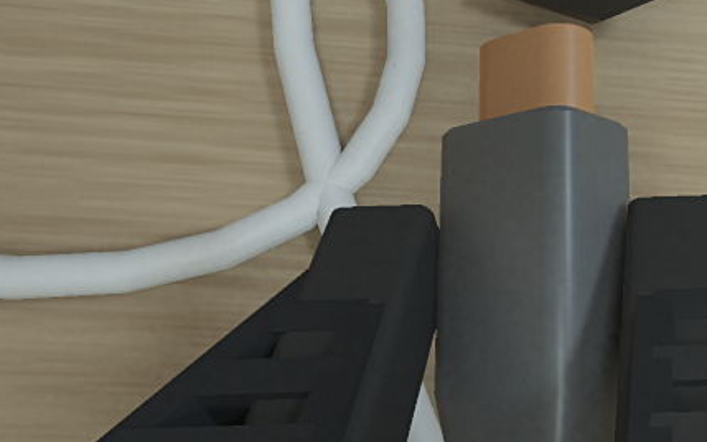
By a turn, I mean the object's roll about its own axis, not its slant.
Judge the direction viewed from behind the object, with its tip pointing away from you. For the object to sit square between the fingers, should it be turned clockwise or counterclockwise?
Clockwise
